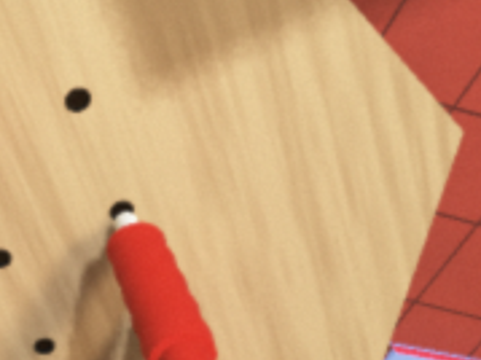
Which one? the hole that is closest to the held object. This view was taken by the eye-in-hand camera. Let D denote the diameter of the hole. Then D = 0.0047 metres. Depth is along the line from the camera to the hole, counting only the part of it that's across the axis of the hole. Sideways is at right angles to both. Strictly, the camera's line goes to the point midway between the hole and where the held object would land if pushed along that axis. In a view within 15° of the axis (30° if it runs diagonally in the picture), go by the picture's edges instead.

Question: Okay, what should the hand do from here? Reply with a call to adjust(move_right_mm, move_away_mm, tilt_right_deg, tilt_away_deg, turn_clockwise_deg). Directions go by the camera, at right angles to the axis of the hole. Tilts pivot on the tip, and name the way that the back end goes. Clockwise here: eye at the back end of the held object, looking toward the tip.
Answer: adjust(0.1, -0.2, 0, 0, 0)
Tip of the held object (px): [125, 222]
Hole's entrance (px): [121, 211]
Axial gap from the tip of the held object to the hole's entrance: 3.7 mm
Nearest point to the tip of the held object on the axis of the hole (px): [125, 220]
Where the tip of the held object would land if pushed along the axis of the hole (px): [121, 212]
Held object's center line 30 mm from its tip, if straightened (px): [166, 317]
